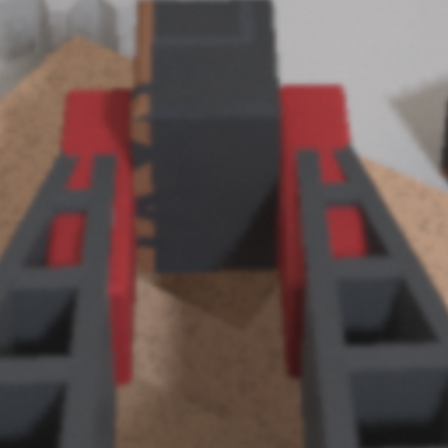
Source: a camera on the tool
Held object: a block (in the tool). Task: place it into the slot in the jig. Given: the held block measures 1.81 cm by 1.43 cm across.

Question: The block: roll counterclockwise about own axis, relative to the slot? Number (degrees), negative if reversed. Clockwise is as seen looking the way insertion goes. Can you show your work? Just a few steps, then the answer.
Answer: Across its lower end, its midline runs from [149, 214] to [265, 211]
Matched to the slot, that would run from [159, 190] to [256, 235]
So it's rolled about 34° counterclockwise
Answer: +34
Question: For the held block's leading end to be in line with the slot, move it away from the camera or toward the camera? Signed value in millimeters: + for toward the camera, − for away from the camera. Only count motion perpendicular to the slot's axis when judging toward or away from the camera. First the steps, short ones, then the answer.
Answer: Lower end at [207, 212], slot at [229, 240]
Gap along the axis ≈ 8.3 mm
Pushed straight in, it lands at [207, 265]
Its miss has a component of 24.7 px toward the camera
Scale that way ≈ 6.84 px/mm
Offset = 24.7 / 6.84 = 3.6 mm
Answer: -3.6
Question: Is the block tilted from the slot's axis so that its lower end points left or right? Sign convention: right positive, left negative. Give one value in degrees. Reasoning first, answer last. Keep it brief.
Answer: Lower end at [207, 212]
20 mm back along its center line: [206, 72]
If it were straight, that would be at [206, 72]
The difference has a component of 0.0 px left
At about 9.99 px/mm, that's 0.0 / 9.99 = 0.0 mm
Its top leans asin(0.0 / 20) = 0° that way
Answer: 0
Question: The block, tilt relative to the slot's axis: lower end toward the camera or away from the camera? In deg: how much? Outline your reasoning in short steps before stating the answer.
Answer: If it were straight, the block would be seen about 43° from end-on
It's seen about 43° from end-on
Its top leans 43 - 43 = 0°
Answer: 0°
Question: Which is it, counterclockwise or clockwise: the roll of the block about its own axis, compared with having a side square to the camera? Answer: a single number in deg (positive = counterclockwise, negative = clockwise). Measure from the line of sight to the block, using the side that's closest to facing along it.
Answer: 0
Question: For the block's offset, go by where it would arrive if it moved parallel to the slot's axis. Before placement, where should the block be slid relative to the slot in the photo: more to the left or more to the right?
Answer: It should be slid more to the right.
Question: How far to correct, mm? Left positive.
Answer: -2.5 mm
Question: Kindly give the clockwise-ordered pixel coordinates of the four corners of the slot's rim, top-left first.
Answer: [217, 160], [334, 212], [243, 331], [119, 270]
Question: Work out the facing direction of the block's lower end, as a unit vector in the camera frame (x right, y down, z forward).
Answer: [-0.04, 0.83, 0.55]
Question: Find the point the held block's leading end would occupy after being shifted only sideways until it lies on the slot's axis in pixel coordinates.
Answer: [229, 187]
